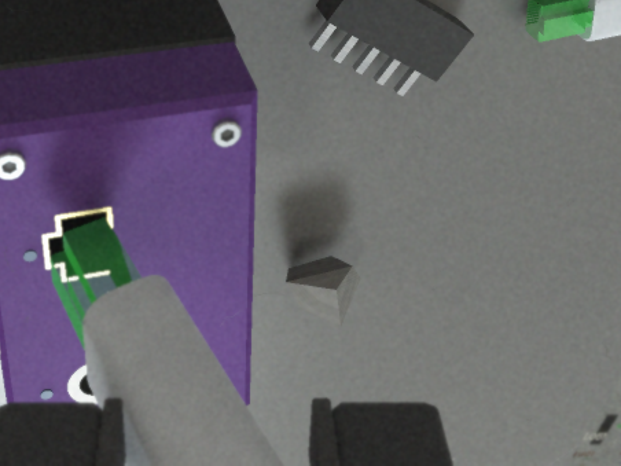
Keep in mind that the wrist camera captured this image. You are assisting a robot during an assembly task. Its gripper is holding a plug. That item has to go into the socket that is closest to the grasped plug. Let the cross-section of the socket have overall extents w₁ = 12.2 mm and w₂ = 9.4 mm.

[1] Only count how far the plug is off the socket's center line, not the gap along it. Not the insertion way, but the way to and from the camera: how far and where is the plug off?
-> 4.1 mm too close to the camera

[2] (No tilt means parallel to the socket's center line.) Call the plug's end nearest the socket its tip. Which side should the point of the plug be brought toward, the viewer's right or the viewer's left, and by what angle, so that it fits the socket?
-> The viewer's right, 16.1°

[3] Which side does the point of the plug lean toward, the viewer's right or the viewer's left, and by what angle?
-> The viewer's left, 16.1°

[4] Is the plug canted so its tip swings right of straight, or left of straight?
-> Left
